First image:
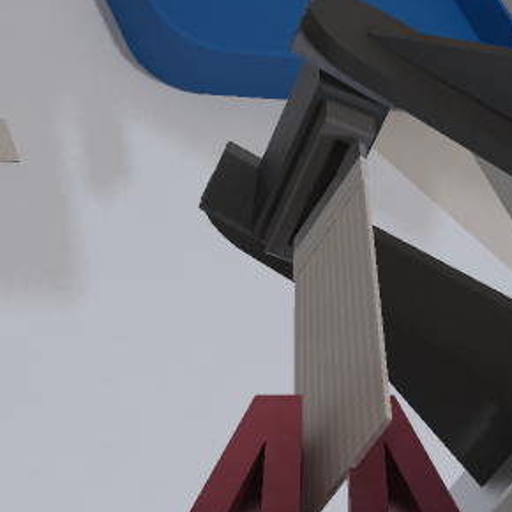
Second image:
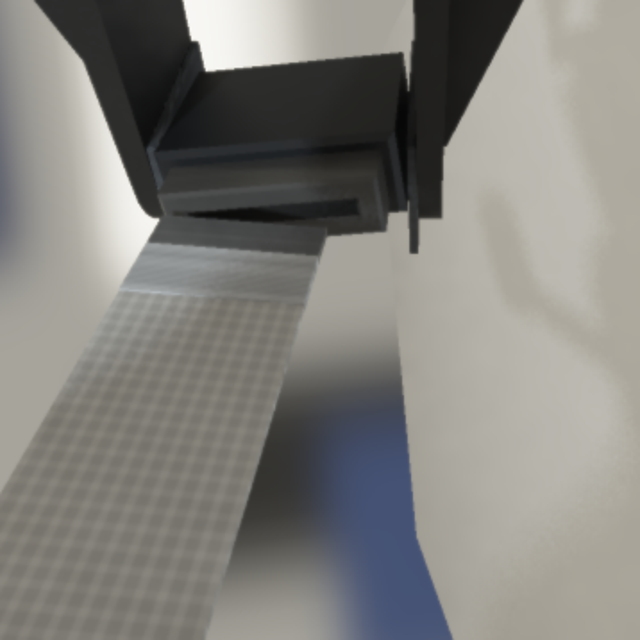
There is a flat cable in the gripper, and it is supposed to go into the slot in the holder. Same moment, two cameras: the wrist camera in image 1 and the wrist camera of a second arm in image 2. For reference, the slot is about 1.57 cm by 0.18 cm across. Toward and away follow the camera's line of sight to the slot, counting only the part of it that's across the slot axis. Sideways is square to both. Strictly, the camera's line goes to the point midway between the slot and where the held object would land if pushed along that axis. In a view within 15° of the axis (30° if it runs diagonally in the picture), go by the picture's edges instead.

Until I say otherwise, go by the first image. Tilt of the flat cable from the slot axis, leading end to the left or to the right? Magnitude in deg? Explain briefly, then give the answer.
Leading end at (328, 193)
50 mm back along its center line: (339, 448)
If it were straight, that would be at (329, 475)
The difference has a component of 9.6 px to the right
At about 11.6 px/mm, that's 9.6 / 11.6 = 0.8 mm
Its rear end leans asin(0.8 / 50) = 1° that way, so its leading end points to the left
So: Left, 1°
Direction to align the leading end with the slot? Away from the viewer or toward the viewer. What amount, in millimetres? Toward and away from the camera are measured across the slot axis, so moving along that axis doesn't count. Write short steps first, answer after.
The first image: leading end at (328, 193), slot at (317, 197)
The second image: leading end at (244, 225), slot at (272, 215)
Let g be the gap along the axis, d the offset away from the first image's camera, and s the offset to the right in the first image
s ≈ 1.3 mm
In the first image it looks -0.5 mm out along the axis: 0.49 g + 0.87 d - 0.01 s = -0.5
In the second image it looks 1.5 mm out along the axis: 0.6 g - 0.6 d - 0.53 s = 1.5
Solving: g = 2.0 mm, d = -1.7 mm
So: Away, 1.7 mm
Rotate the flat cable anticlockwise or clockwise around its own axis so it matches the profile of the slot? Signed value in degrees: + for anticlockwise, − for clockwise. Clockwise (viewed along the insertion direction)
9
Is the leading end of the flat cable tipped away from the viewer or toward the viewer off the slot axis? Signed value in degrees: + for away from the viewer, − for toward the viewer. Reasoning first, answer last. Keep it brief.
If it were straight, the flat cable would be seen about 29° from end-on
It's seen about 26° from end-on
Its rear end leans 29 - 26 = 3° toward the viewer, so its leading end points away from the viewer
So: 3
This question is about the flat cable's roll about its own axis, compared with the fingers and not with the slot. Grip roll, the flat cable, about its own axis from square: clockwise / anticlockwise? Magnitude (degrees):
Clockwise, 31°
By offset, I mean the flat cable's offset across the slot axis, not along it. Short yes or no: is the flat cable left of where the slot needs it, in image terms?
No
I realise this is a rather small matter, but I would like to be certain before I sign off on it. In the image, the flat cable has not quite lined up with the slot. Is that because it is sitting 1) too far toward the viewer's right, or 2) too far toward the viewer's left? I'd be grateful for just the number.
1
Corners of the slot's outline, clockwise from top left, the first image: (336, 140), (350, 145), (300, 250), (287, 246)
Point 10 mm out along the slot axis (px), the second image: (251, 286)
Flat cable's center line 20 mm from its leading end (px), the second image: (169, 395)
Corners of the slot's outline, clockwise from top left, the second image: (186, 214), (355, 200), (359, 216), (191, 230)
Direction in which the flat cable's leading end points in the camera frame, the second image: [0.07, -0.58, 0.81]
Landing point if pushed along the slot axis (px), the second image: (249, 212)
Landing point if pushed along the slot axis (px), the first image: (328, 184)
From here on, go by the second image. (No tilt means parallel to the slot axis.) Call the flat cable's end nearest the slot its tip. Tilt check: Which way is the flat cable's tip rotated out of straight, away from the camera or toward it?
The tip is rotated 2° toward the camera.
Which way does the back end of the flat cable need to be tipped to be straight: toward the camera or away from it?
The back end needs to be tipped toward the camera.
